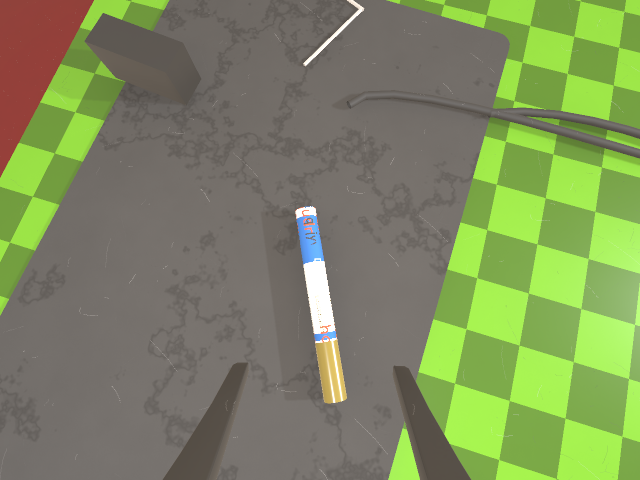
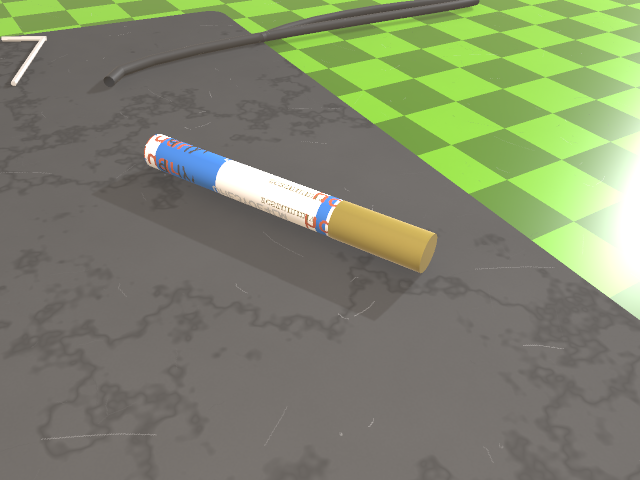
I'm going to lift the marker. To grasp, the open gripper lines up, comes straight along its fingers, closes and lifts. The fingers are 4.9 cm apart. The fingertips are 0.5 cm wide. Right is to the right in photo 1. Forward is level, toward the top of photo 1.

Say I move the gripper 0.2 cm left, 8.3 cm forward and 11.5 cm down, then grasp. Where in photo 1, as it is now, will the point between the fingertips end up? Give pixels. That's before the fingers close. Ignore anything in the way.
[318, 222]

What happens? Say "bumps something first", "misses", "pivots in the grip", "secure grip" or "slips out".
misses

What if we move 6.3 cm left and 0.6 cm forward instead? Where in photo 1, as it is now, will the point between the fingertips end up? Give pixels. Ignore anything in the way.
[138, 348]

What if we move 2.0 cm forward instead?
[320, 307]

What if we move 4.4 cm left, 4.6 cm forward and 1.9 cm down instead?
[216, 247]

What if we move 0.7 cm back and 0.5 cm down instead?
[320, 386]

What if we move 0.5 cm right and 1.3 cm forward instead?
[335, 329]

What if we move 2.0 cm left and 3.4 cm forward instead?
[265, 268]

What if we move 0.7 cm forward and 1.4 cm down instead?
[320, 343]

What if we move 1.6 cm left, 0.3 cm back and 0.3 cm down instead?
[274, 376]
